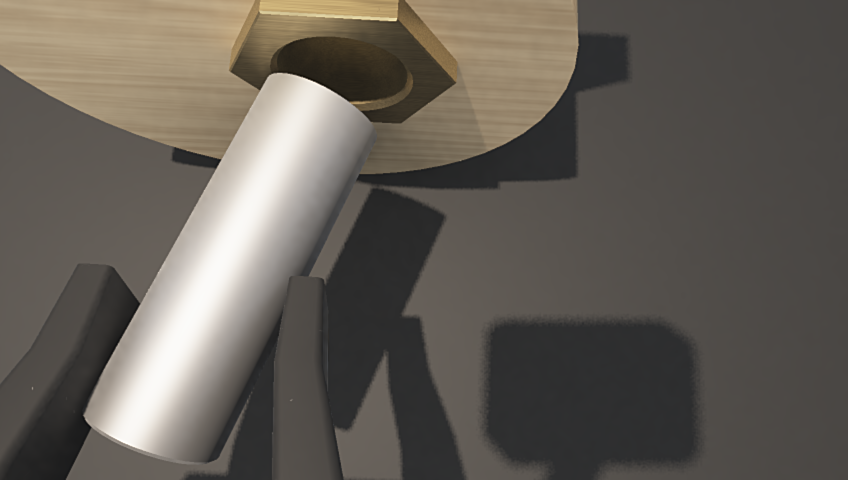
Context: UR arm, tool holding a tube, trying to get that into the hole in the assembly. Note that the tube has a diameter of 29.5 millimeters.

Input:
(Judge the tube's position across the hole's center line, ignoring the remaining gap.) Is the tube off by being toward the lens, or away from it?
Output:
Away from the lens, 5.5 mm.
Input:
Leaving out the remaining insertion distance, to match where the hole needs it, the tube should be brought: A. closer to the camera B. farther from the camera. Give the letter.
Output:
A
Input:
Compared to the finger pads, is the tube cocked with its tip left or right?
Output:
right
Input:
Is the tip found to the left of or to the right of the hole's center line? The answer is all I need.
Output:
left
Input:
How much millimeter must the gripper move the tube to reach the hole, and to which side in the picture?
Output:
4.1 mm to the right
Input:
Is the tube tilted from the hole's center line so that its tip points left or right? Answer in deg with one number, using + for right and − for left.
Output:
+21
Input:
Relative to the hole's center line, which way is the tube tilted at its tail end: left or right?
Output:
left
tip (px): (322, 111)
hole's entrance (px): (342, 78)
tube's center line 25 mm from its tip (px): (275, 200)
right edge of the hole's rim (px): (406, 87)
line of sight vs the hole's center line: 61 deg
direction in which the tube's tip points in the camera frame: [0.40, -0.89, 0.21]
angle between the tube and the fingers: 30 deg
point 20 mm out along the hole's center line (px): (335, 156)
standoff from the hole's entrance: 6.7 mm
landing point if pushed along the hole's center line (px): (324, 86)
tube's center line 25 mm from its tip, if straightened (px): (312, 208)
